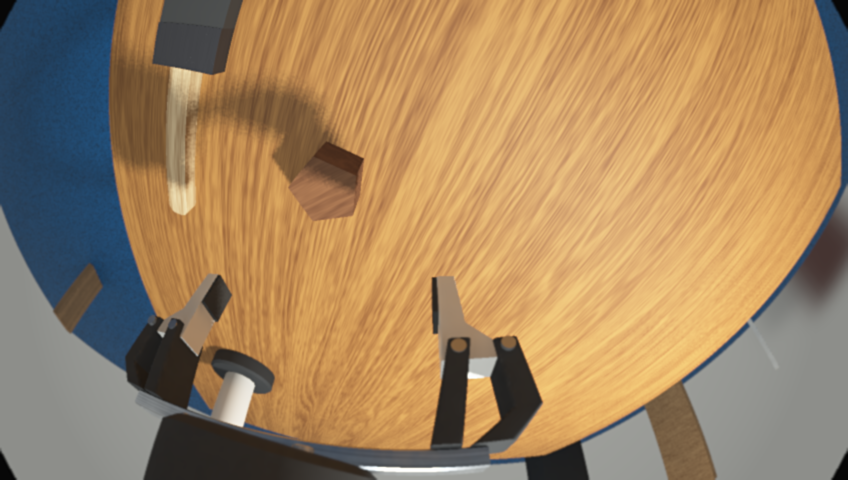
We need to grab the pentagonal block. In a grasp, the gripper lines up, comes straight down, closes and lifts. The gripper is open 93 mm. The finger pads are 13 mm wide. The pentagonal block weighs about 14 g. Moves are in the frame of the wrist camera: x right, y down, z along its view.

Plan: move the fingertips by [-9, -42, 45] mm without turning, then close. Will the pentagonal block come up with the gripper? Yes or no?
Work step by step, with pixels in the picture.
Open fingertips: [258, 204] and [411, 197]
Their height above the table: 15 mm
Way in: clear.
The fingers overlap it by 9 mm from their tips.
Width at the pads: 31 mm
Once gripped, the pads press on it about 20° from head-on.
Weight: about 14 g
Center of mass: [329, 182], 10 mm horizontally from the middle of where it's gripped
The pads can hold that.
Answer: Yes

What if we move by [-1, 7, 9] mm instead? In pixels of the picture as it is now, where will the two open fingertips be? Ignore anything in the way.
[237, 296] and [428, 301]

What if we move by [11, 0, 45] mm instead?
[288, 275] and [450, 274]

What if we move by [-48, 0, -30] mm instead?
[122, 284] and [279, 300]

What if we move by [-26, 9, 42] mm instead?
[236, 287] and [381, 291]

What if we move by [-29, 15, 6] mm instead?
[196, 307] and [361, 320]

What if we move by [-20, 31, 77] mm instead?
[272, 311] and [398, 315]

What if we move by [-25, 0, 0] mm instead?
[191, 281] and [368, 288]
